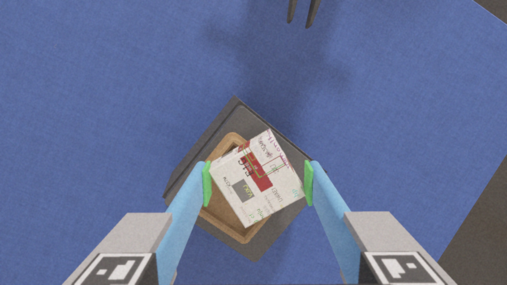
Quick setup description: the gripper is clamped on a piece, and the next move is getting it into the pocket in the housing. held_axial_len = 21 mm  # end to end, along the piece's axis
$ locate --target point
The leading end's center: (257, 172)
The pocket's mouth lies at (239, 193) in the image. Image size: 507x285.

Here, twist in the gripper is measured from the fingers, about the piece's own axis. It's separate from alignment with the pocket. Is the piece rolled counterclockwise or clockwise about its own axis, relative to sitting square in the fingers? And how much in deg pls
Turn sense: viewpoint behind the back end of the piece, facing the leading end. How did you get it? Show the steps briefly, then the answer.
Across its leading end, its midline runs from (230, 187) to (284, 157)
Square in the fingers, that would run from (226, 172) to (289, 172)
So it's rolled about 30° counterclockwise
=> counterclockwise, 30 deg

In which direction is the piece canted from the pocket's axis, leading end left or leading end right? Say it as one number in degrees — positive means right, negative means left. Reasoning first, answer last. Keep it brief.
Leading end at (257, 172)
20 mm back along its center line: (257, 182)
If it were straight, that would be at (262, 182)
The difference has a component of 4.4 px left
At about 1.62 px/mm, that's 4.4 / 1.62 = 2.7 mm
Its back end leans asin(2.7 / 20) = 8° that way, so its leading end points right
=> 8

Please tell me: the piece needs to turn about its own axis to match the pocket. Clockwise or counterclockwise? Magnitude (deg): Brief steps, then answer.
Across its leading end, its midline runs from (230, 187) to (284, 157)
Matched to the pocket, that would run from (237, 195) to (278, 149)
So it's rolled about 20° clockwise
=> counterclockwise, 20 deg

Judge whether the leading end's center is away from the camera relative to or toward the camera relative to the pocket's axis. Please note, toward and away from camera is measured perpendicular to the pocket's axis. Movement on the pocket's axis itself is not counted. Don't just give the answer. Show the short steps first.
Leading end at (257, 172), pocket at (239, 193)
Gap along the axis ≈ 5.0 mm
Pushed straight in, it lands at (256, 170)
Its miss has a component of 17.0 px toward the camera
Scale that way ≈ 1.34 px/mm
Offset = 17.0 / 1.34 = 12.7 mm
=> toward

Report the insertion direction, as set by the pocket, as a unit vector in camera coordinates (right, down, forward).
[-0.14, -0.22, 0.96]

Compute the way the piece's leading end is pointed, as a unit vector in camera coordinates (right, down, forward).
[0.00, -0.23, 0.97]

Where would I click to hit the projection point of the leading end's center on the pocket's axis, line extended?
(239, 196)

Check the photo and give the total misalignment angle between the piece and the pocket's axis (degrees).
8 deg
